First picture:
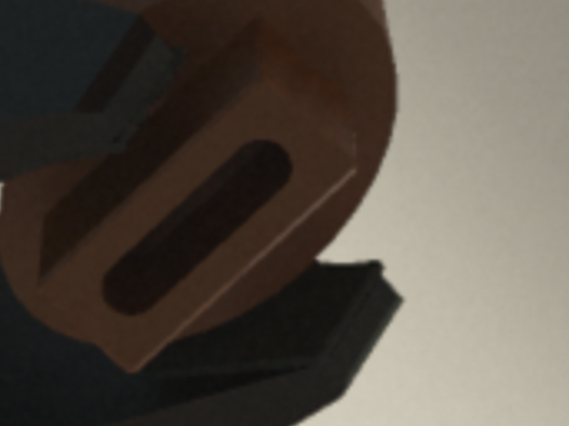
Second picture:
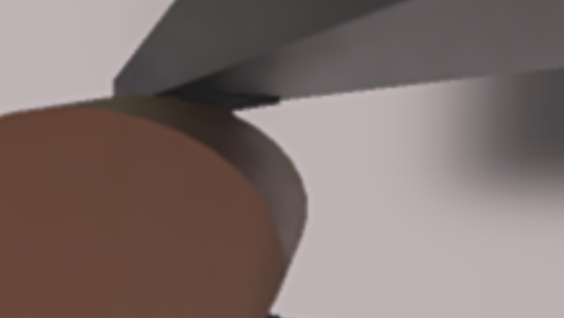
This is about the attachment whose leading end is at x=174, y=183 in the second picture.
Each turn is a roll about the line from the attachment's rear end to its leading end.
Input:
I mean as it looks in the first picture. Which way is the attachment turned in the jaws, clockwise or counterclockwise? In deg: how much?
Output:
6° counterclockwise

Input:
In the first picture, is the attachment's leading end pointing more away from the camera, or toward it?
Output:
Toward
